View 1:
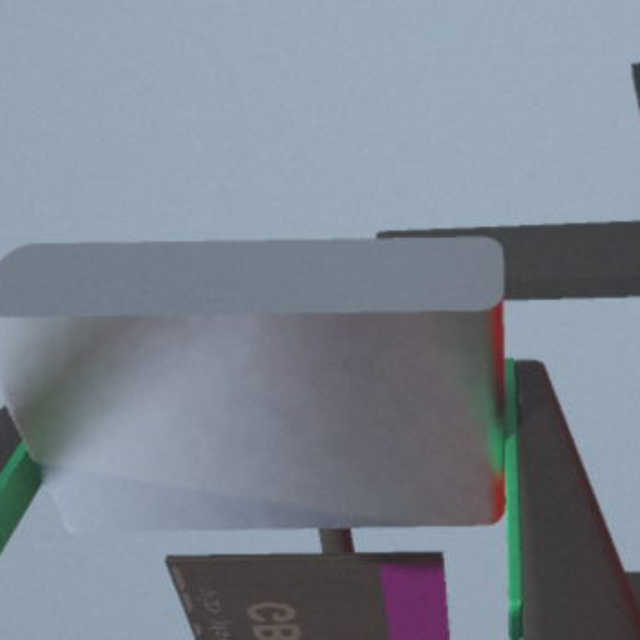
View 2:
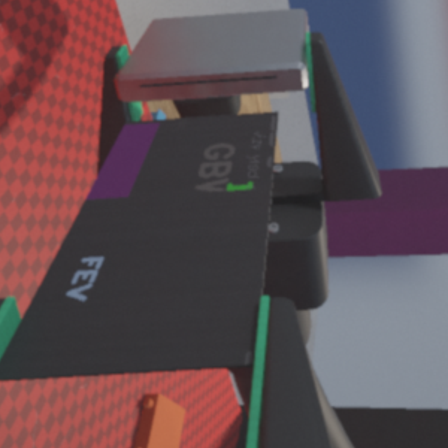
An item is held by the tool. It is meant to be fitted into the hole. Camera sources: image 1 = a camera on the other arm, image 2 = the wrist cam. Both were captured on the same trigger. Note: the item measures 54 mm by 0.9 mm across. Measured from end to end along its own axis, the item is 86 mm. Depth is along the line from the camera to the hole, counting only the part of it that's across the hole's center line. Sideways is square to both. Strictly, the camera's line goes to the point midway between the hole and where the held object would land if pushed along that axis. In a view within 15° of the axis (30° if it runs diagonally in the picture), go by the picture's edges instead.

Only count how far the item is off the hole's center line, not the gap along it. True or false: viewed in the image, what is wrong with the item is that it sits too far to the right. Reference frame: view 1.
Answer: False
